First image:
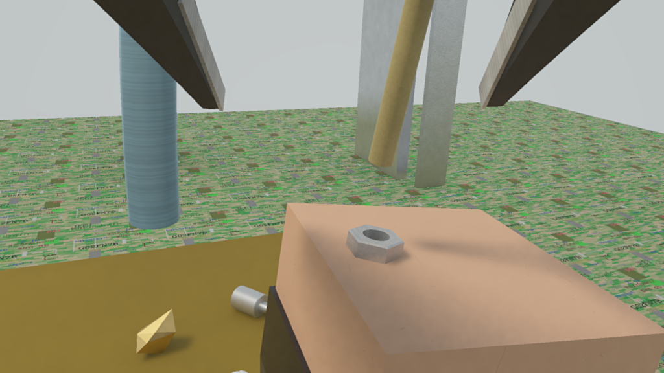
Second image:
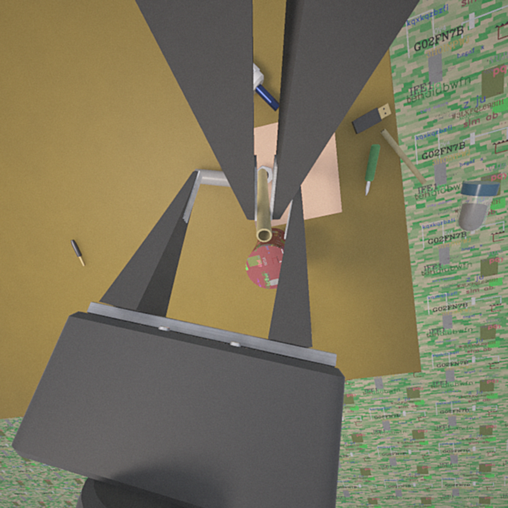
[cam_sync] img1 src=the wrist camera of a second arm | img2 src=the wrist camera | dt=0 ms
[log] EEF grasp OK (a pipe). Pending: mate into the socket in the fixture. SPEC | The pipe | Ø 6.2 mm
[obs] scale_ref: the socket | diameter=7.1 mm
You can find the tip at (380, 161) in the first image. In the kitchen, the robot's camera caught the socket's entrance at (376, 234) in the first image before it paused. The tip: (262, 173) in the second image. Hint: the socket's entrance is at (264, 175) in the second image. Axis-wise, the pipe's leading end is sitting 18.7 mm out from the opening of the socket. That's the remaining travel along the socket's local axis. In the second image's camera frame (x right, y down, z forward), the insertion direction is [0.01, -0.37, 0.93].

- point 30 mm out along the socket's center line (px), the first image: (398, 120)
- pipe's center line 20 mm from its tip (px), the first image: (398, 85)
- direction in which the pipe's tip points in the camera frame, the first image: [-0.17, 0.86, 0.48]
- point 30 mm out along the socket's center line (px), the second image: (265, 178)
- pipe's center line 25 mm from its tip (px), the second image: (262, 185)
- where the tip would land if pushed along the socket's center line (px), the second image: (261, 171)
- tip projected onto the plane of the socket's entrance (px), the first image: (367, 229)
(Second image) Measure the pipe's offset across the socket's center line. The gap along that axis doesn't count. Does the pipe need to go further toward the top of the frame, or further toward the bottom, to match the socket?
Further toward the bottom
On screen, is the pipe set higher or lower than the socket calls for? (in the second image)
higher
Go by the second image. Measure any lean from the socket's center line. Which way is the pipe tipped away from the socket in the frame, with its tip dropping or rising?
rising
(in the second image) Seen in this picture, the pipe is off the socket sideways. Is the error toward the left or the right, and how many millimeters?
Toward the left, 1.8 mm
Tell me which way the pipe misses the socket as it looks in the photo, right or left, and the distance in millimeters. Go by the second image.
Left, 1.8 millimeters
